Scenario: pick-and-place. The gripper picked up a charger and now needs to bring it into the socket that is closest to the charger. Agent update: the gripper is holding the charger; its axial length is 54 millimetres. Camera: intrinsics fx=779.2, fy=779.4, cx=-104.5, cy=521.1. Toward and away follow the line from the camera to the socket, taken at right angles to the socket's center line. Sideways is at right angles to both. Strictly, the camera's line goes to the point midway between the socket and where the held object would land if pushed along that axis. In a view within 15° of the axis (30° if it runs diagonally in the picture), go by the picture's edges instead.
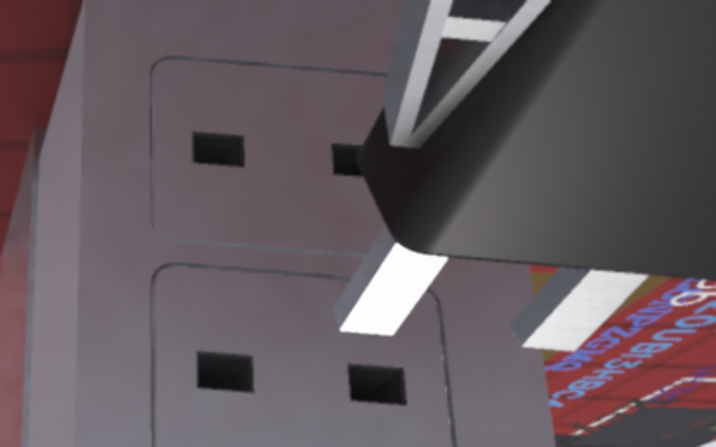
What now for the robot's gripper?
Swing the charger's back end 16 degrees toward the bottom of the picture and 14 degrees to the near side, pivoting on its tip. Move the charger 7 mm toward the top of the picture and 7 mm to the near side. Then guide it straight in.
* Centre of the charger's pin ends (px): (449, 332)
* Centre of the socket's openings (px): (301, 378)
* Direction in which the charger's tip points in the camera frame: [-0.04, 0.58, 0.81]
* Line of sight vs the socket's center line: 37 degrees
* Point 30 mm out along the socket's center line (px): (447, 257)
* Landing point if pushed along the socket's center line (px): (369, 387)
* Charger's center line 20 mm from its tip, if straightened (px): (591, 234)
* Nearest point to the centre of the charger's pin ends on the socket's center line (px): (369, 321)
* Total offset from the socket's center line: 10 mm
